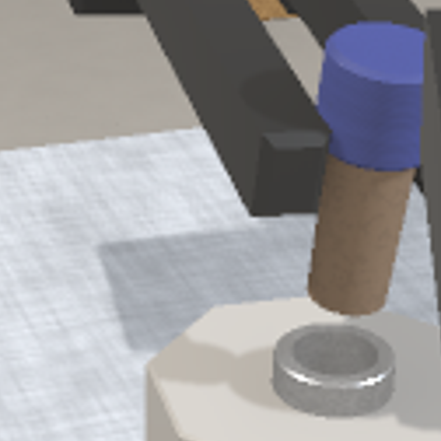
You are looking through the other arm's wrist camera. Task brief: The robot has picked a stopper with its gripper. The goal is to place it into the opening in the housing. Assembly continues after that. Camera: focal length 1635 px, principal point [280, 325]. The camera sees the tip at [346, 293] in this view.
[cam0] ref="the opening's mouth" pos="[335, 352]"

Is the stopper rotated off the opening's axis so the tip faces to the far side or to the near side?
far side
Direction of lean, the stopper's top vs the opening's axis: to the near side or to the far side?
near side
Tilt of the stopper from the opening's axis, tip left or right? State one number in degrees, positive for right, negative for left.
-5
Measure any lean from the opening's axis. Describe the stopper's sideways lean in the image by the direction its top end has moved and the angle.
Right, 5°
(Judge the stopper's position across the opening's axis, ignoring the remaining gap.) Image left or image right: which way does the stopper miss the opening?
Image right
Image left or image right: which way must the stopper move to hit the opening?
Image left
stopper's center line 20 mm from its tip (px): [366, 185]
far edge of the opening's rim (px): [337, 330]
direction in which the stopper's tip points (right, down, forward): [-0.13, 0.81, 0.57]
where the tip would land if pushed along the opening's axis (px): [341, 353]
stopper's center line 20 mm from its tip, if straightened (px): [356, 180]
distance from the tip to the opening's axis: 1.1 mm
